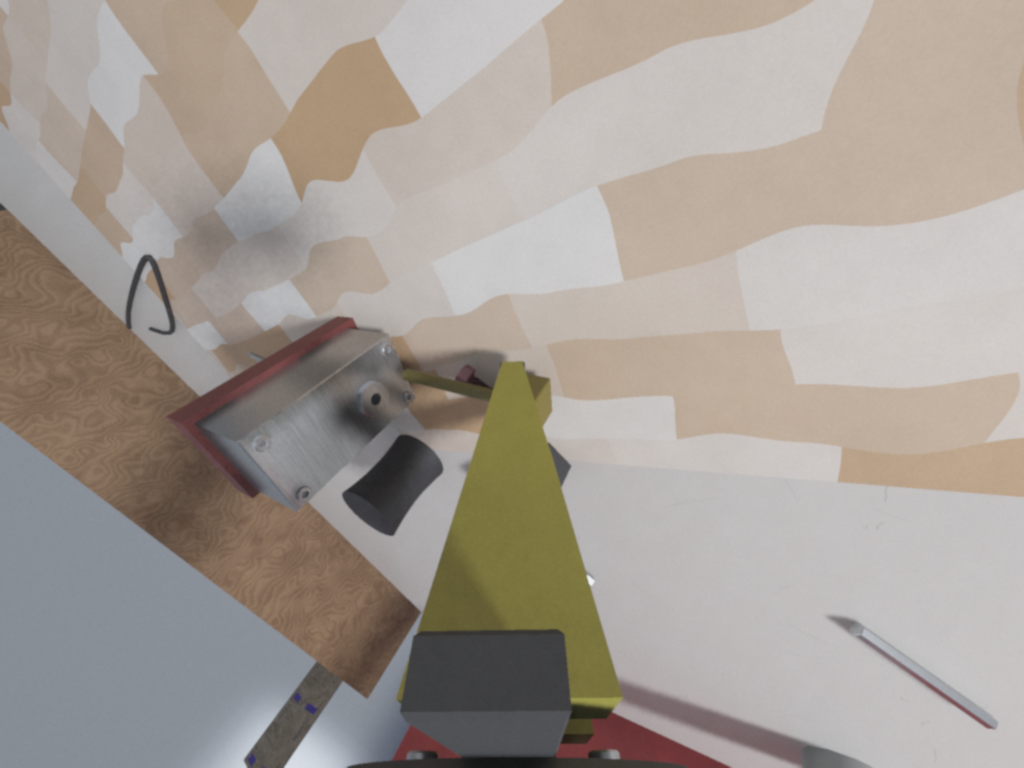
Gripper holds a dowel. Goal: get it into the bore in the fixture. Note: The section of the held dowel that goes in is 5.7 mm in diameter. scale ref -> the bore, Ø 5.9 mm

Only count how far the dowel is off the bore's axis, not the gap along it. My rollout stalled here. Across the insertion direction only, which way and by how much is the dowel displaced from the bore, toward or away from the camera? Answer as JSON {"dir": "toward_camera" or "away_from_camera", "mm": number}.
{"dir": "away_from_camera", "mm": 8}
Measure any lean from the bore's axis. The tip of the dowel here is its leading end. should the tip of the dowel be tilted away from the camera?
yes
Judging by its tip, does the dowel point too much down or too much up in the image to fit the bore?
up
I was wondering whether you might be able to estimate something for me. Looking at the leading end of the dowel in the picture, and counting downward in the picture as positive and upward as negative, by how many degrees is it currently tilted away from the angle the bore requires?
-2°
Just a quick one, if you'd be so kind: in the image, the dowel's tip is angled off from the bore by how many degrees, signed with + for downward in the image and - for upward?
-2°
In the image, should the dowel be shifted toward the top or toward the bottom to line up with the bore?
Toward the bottom
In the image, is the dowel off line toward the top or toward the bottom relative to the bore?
Toward the top
